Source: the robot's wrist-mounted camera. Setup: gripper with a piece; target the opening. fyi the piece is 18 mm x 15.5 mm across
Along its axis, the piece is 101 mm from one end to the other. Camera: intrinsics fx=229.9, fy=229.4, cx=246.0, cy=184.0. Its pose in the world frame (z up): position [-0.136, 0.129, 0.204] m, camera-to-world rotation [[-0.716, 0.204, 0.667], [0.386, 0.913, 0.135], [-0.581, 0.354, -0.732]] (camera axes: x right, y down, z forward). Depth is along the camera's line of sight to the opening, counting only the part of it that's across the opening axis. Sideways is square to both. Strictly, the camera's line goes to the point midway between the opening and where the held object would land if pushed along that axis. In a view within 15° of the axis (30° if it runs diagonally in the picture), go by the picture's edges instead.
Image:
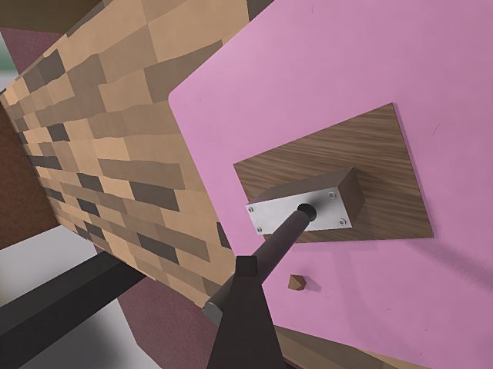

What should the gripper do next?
It's lined up and straight, so guide it straight in.
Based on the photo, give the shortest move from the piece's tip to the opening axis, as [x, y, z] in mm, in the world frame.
[-0.7, 0.0, 0.0]
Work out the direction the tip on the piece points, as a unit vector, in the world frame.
[0.00, 0.00, -1.00]
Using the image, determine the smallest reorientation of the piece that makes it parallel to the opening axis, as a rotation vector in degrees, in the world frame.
[0, 0, 0]
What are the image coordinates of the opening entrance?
[306, 212]
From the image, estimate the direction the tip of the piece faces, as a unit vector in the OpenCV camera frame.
[0.58, -0.36, 0.73]
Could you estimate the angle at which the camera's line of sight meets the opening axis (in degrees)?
36°
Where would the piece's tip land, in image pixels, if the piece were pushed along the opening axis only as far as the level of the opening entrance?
[305, 212]
